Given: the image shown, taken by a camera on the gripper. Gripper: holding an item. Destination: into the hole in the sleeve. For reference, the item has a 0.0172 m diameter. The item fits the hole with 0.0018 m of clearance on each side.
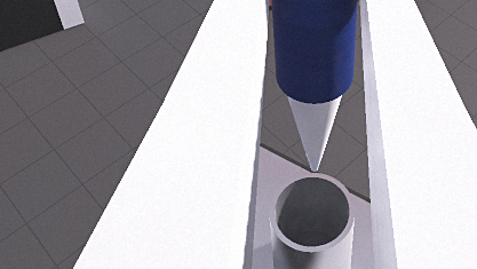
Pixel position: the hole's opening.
(312, 210)

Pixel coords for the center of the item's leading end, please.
(314, 168)

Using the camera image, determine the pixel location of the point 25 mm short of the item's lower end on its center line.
(314, 107)

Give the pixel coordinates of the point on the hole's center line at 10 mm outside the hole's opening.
(312, 190)

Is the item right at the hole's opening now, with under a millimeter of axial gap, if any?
no

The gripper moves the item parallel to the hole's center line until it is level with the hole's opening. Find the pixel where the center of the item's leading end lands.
(314, 209)

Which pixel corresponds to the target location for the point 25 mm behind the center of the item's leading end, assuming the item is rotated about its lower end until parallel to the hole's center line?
(314, 107)
